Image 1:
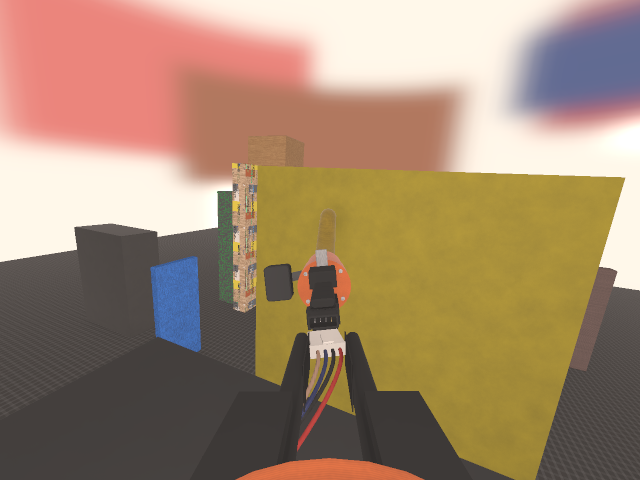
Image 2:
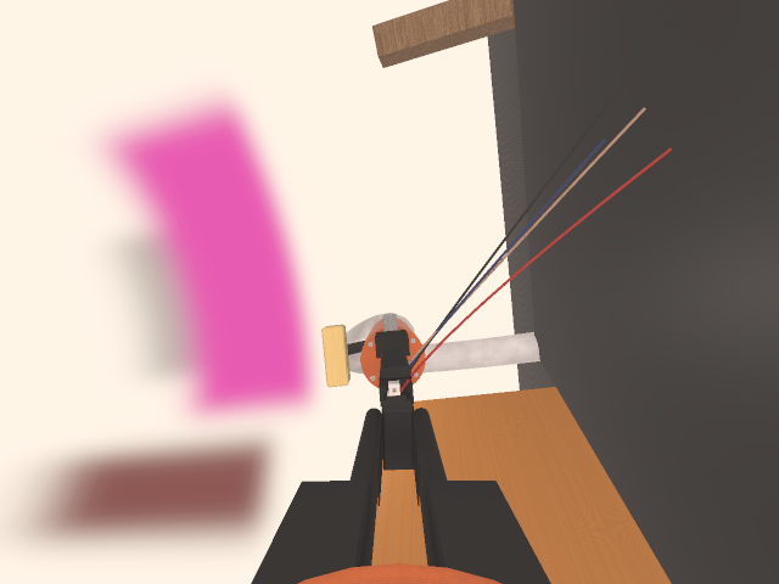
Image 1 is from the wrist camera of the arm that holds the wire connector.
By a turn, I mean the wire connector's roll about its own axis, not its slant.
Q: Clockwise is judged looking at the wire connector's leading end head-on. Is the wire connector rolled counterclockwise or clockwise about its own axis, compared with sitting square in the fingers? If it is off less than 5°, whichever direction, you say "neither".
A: neither
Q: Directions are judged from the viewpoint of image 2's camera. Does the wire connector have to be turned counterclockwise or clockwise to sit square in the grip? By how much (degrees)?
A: Counterclockwise, 2°
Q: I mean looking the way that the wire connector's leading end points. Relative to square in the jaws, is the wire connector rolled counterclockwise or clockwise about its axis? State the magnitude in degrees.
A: Counterclockwise, 2°
